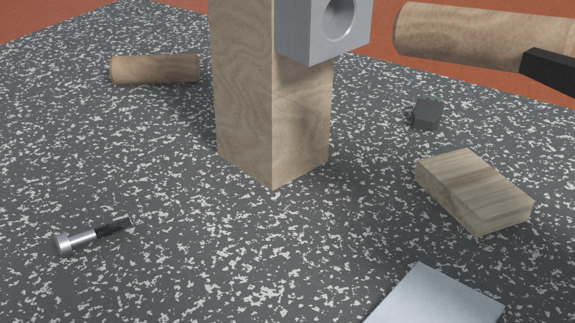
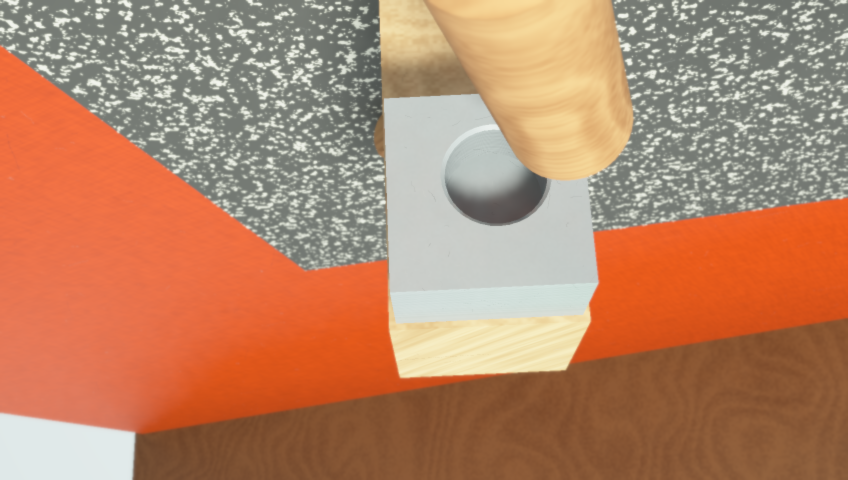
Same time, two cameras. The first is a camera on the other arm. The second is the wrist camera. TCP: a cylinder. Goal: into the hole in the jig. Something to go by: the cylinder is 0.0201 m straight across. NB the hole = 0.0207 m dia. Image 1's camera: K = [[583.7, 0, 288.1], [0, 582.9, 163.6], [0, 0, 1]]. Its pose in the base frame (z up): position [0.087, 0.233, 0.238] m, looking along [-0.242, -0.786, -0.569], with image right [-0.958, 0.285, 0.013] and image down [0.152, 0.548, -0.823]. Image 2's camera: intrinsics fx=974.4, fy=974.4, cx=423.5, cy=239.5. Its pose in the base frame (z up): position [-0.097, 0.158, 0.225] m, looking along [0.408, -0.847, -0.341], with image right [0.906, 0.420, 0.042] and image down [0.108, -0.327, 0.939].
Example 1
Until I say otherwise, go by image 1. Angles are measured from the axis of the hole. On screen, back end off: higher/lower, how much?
Higher, 11°
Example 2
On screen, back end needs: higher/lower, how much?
Lower, 11°
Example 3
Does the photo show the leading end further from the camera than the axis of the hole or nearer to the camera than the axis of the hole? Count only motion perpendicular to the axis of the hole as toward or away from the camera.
Nearer
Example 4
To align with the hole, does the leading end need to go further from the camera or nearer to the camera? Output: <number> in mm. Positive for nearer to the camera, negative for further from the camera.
-12.5
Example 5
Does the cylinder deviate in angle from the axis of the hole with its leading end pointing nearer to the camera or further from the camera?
Nearer
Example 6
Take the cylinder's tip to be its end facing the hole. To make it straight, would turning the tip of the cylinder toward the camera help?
No
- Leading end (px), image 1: (400, 28)
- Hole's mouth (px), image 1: (339, 17)
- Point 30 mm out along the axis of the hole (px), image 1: (393, 37)
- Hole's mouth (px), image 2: (496, 174)
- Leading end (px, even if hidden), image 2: (570, 123)
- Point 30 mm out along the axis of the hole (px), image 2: (503, 103)
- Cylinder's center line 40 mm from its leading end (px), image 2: (526, 11)
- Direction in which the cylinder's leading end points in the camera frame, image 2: [0.27, 0.23, 0.94]
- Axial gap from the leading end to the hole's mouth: 39.5 mm
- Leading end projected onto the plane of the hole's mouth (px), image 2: (546, 214)
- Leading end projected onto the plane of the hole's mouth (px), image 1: (326, 1)
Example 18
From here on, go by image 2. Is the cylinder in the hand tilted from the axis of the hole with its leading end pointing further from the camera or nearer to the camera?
Further
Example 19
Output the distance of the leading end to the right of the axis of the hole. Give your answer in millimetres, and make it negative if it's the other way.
11.3
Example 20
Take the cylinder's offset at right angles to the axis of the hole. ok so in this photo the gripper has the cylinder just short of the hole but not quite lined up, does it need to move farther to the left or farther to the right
farther to the left
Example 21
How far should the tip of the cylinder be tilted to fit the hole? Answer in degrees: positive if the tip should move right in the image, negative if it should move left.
-13°
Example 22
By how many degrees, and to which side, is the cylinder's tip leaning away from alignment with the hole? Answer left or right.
13 degrees, right
